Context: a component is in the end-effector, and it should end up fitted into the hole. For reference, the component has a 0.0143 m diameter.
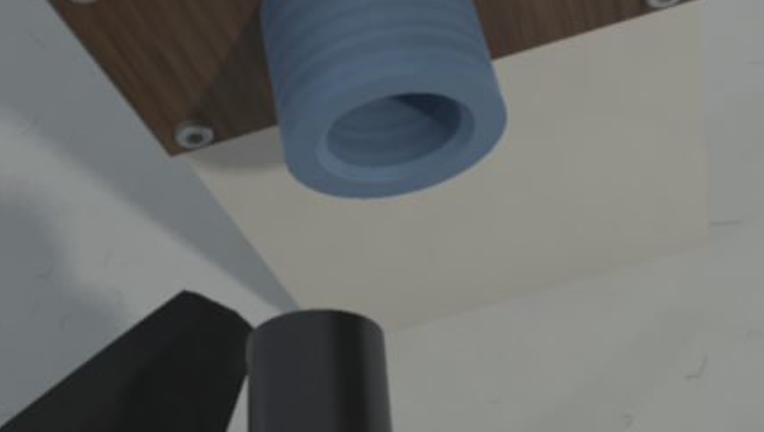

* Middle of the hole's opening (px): (396, 139)
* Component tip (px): (315, 341)
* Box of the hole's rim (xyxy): [328, 99, 464, 176]
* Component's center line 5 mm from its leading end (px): (317, 387)
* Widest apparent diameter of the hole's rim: 139 px
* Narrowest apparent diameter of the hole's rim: 72 px
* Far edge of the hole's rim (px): (400, 174)
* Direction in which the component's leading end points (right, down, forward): [-0.05, -0.76, 0.65]
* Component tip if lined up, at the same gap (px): (432, 290)
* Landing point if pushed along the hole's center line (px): (289, 191)
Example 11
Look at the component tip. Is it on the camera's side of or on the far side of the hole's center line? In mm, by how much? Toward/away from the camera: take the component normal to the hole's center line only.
Far side, 6 mm
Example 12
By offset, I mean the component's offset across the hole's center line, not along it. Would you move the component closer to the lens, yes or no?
Yes
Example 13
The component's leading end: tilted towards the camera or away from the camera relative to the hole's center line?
Away
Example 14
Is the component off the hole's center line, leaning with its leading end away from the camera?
Yes
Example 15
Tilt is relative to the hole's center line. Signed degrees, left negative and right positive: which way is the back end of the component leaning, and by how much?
-6°
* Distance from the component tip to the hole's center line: 14 mm
